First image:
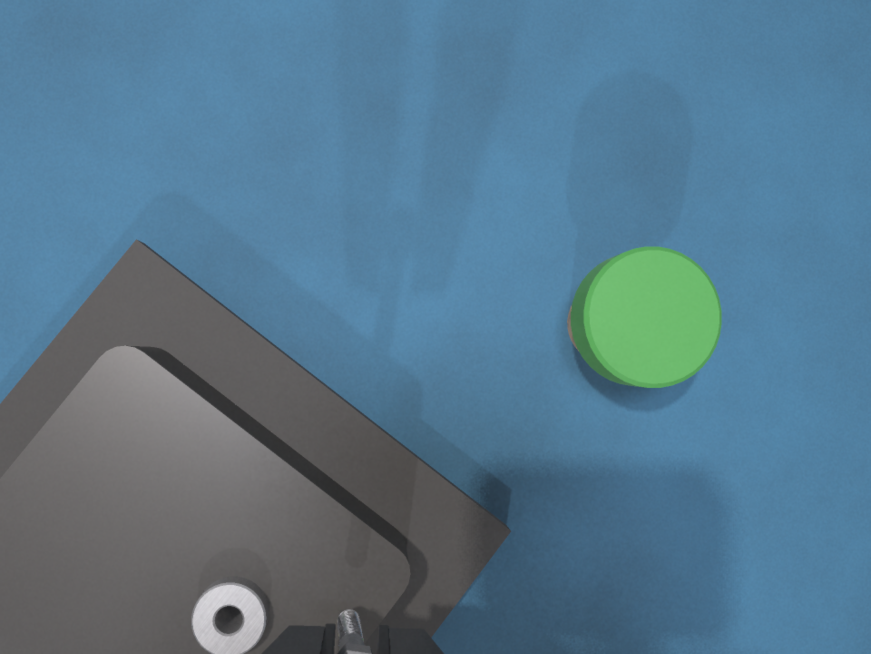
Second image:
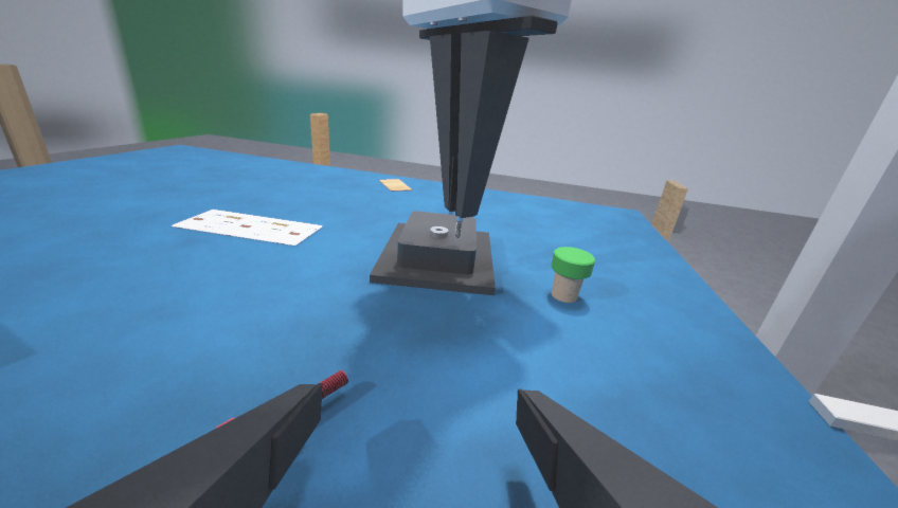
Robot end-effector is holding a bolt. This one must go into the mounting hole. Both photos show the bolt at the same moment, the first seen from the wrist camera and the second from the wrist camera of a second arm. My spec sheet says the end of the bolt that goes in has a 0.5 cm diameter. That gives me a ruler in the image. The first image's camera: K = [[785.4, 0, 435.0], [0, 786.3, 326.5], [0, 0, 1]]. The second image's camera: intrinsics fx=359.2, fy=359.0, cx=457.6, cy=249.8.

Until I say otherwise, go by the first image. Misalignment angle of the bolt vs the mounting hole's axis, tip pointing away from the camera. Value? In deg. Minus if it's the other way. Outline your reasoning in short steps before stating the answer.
Tip at (348, 620)
10 mm back along its center line: (350, 636)
If it were straight, that would be at (347, 637)
The difference has a component of 1.1 px closer to the camera
At about 5.05 px/mm, that's 1.1 / 5.05 = 0.2 mm
Its rear end leans asin(0.2 / 10) = 1° that way, so its tip points farther from the camera
Final answer: 1

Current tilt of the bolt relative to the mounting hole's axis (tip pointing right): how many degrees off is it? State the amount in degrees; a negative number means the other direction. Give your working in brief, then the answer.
Tip at (348, 620)
10 mm back along its center line: (350, 636)
If it were straight, that would be at (347, 637)
The difference has a component of 3.3 px right
At about 4.92 px/mm, that's 3.3 / 4.92 = 0.7 mm
Its rear end leans asin(0.7 / 10) = 4° that way, so its tip points left
Final answer: -4

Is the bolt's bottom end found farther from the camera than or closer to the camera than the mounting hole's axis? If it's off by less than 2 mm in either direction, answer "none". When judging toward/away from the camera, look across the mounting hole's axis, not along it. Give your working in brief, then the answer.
The first image: tip at (348, 620), mounting hole at (228, 620)
The second image: tip at (457, 236), mounting hole at (439, 229)
Let g be the gap along the axis, d the offset away from the first image's camera, and s the offset to the right in the first image
s ≈ 24.7 mm
In the first image it looks -10.8 mm out along the axis: 0.35 g + 0.92 d - 0.18 s = -10.8
In the second image it looks -4.6 mm out along the axis: 0.93 g - 0.11 d - 0.35 s = -4.6
Solving: g = 3.4 mm, d = -8.2 mm
Final answer: Closer

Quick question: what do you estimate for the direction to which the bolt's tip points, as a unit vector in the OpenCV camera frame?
[-0.15, 0.04, 0.99]

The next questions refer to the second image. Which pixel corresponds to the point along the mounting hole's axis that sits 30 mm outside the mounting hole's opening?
(442, 196)

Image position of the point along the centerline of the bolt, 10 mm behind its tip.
(459, 225)

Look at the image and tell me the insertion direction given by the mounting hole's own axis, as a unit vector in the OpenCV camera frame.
[-0.10, 0.91, 0.41]

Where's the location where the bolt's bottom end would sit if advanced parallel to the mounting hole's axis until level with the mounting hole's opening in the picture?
(456, 240)

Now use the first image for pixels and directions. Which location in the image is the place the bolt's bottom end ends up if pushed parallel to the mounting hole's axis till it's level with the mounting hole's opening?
(349, 615)

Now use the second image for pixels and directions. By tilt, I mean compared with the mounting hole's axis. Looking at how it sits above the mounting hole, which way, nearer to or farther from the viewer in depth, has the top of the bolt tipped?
Toward the viewer

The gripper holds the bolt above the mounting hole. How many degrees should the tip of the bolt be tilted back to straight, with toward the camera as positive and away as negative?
+3°
